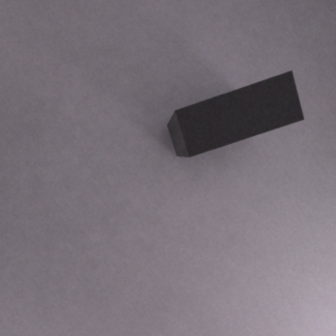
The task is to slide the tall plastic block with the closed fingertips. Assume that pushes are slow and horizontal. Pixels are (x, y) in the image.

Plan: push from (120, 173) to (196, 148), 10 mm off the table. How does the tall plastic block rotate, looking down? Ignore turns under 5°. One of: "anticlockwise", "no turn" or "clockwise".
anticlockwise
